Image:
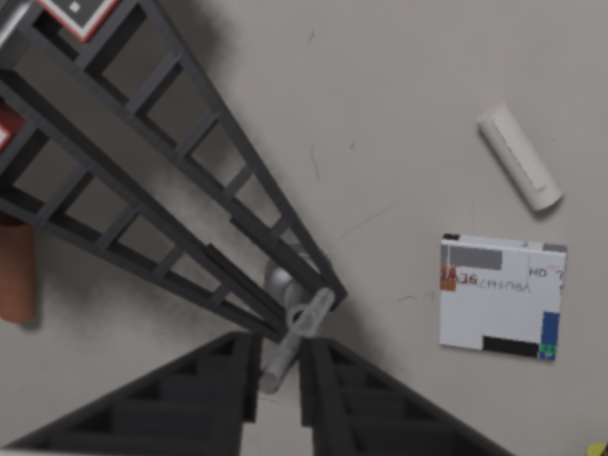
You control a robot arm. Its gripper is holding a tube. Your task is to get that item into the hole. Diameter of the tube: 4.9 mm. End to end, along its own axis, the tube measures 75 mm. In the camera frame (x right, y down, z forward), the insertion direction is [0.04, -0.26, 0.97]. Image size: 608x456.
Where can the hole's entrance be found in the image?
(302, 320)

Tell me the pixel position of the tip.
(325, 297)

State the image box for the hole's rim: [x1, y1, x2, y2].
[292, 310, 312, 330]

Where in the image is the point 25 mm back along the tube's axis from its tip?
(310, 319)

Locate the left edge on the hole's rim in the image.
(292, 320)

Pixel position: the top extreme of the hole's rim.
(302, 310)

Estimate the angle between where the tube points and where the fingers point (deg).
11

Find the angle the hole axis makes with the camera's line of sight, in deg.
15

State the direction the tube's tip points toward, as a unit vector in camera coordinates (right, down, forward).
[0.22, -0.25, 0.94]

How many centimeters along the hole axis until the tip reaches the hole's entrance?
Unclear when looking along the axis: probably 0.00 to 1.20 cm. A side view would help.

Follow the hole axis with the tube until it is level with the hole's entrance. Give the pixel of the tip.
(325, 295)

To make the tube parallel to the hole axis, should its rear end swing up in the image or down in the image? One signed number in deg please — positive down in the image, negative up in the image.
0

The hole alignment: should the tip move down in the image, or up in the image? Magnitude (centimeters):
0.71 cm down

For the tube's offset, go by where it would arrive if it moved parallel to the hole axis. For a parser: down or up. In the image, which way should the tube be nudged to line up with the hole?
down

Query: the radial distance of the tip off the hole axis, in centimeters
0.92
